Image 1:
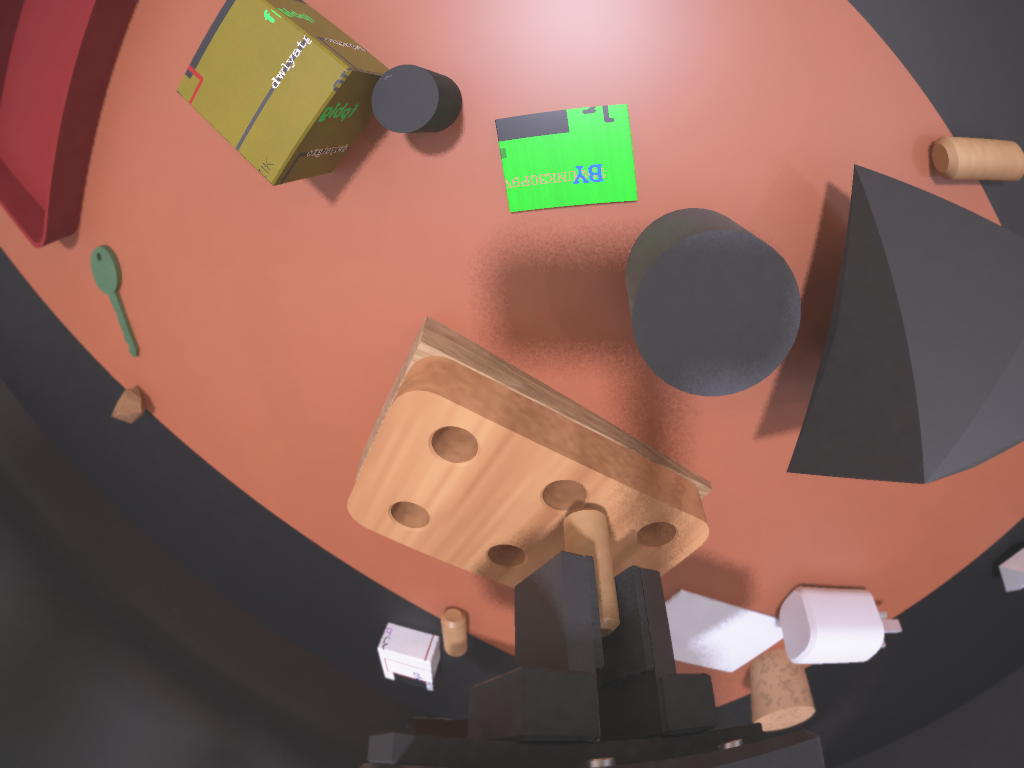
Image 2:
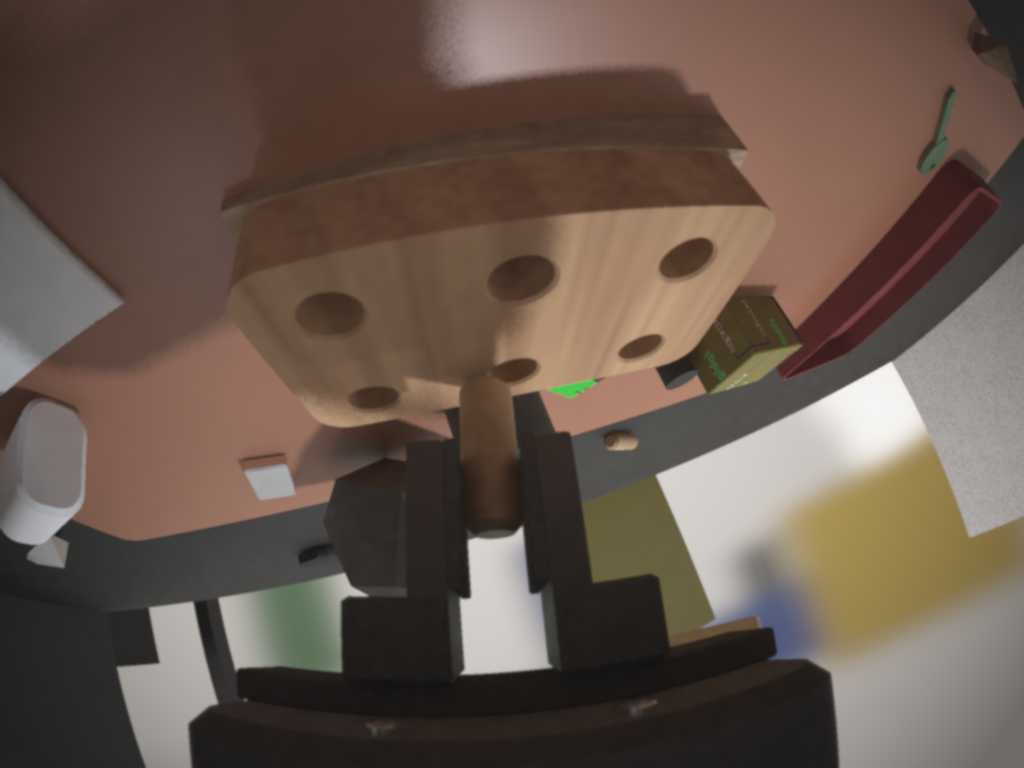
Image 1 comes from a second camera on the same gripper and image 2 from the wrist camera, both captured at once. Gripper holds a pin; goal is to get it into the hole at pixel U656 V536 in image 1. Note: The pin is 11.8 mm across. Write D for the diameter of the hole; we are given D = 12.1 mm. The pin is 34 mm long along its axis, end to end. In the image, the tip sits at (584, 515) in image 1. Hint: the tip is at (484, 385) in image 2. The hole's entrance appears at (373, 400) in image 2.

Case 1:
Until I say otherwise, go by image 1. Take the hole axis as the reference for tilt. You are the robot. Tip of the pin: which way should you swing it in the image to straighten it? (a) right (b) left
a
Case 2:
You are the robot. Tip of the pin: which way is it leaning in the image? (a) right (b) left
b
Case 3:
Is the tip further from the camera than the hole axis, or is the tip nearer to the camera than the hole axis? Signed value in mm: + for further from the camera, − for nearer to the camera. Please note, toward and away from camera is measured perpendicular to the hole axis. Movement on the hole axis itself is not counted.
-16
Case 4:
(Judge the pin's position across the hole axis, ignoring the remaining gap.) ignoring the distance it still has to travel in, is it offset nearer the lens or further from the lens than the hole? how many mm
nearer the lens, 16 mm
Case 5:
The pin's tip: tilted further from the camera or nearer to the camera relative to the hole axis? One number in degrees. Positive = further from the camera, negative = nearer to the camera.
-10
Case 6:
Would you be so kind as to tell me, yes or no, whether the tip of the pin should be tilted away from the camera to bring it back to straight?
Yes
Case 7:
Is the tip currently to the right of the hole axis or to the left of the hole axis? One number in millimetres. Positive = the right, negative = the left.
-20
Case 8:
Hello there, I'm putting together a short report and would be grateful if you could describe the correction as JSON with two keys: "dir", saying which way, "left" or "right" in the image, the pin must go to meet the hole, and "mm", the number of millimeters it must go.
{"dir": "right", "mm": 20}
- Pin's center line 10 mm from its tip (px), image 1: (587, 546)
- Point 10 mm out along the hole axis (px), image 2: (378, 440)
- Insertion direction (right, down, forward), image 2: [-0.23, -0.87, 0.43]
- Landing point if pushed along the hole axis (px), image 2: (482, 376)
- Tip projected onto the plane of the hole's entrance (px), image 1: (584, 509)
